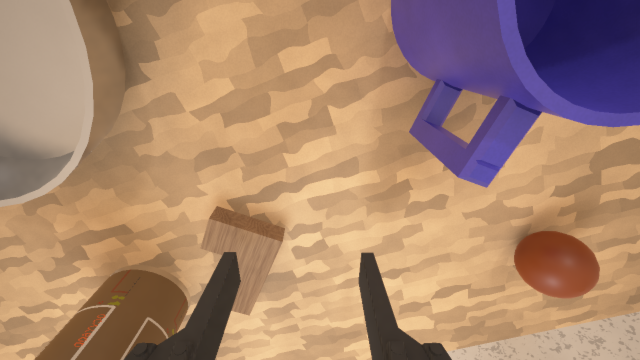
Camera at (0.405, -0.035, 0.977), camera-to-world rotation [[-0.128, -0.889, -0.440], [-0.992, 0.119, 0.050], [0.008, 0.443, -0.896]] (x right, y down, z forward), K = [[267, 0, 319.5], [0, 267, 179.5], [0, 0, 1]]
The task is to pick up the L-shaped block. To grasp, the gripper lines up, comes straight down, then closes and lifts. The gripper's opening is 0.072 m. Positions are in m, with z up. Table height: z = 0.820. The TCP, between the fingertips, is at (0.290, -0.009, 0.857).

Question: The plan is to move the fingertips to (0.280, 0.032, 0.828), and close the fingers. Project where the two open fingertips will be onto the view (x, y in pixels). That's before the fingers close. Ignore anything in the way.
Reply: (197, 254) and (297, 254)

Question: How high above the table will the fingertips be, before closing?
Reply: 0.008 m

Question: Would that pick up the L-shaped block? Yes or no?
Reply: Yes
